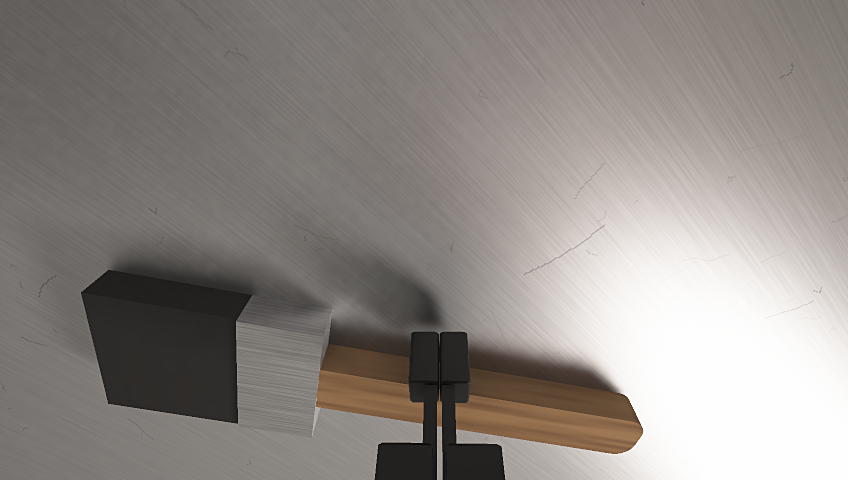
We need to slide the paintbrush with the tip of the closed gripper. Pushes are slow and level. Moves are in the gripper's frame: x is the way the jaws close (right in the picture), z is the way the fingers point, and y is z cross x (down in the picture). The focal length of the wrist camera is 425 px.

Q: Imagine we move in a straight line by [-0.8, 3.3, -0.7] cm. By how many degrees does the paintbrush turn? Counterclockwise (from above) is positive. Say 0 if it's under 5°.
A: -20
